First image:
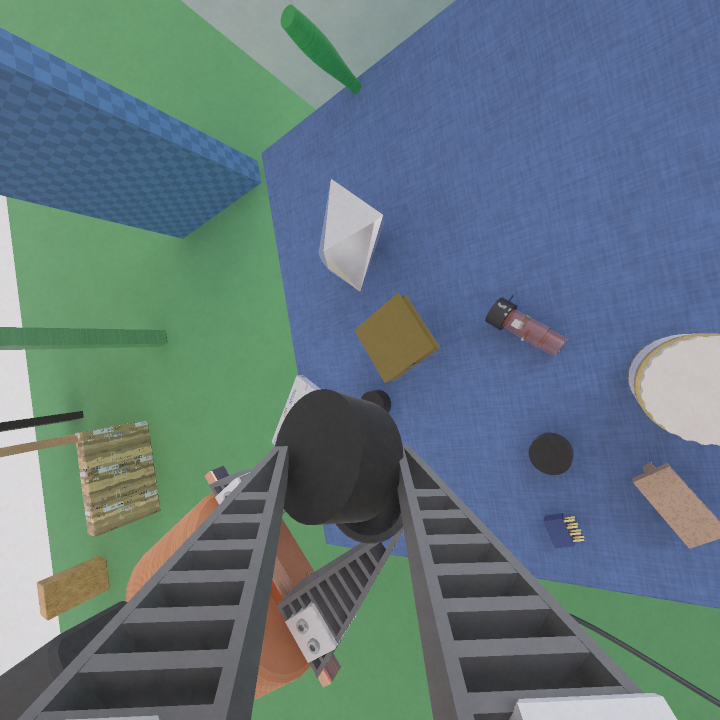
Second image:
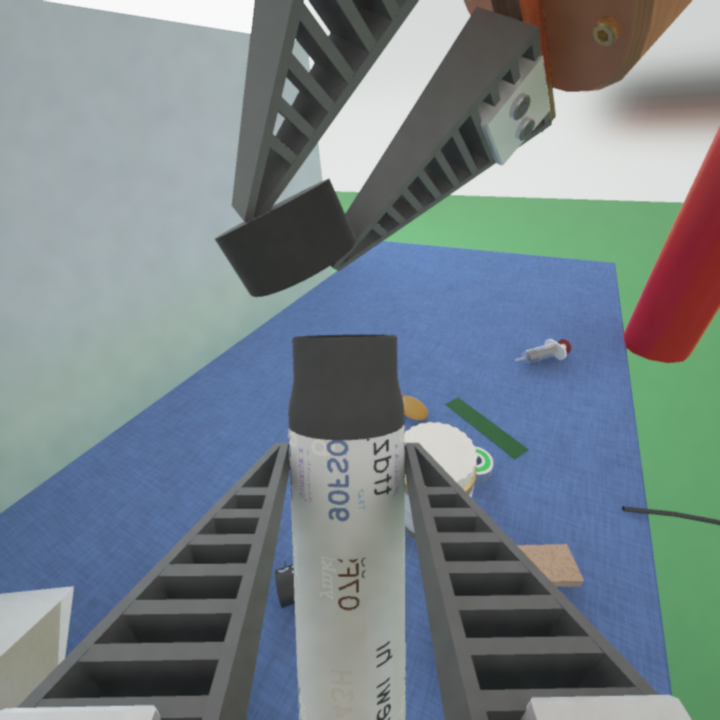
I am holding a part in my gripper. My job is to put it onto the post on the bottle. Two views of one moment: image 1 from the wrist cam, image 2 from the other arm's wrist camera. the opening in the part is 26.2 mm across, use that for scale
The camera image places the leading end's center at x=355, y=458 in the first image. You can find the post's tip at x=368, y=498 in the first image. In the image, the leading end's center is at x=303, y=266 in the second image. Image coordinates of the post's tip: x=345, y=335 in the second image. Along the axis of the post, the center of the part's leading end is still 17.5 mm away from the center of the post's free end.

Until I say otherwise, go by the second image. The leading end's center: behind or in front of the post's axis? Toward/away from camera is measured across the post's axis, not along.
Behind
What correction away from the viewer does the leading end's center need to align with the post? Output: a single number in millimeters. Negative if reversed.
-7
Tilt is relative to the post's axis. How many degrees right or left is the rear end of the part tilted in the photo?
26° left.
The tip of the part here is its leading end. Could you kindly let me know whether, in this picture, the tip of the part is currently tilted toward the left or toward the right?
The tip is tilted toward the right.
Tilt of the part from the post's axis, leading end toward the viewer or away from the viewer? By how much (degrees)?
Away, 23 degrees
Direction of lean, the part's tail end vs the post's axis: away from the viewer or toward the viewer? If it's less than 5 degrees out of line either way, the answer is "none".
Toward
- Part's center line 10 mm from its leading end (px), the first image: x=328, y=454
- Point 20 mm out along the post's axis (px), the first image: x=358, y=510
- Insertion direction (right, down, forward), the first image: [0.15, 0.23, 0.96]
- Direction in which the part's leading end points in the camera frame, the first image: [0.67, 0.27, 0.70]
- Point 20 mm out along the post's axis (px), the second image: x=343, y=250
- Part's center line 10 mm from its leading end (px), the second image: x=282, y=228
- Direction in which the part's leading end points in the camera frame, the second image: [0.41, 0.78, 0.47]
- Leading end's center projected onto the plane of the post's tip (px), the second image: x=305, y=335
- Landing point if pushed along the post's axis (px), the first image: x=364, y=456
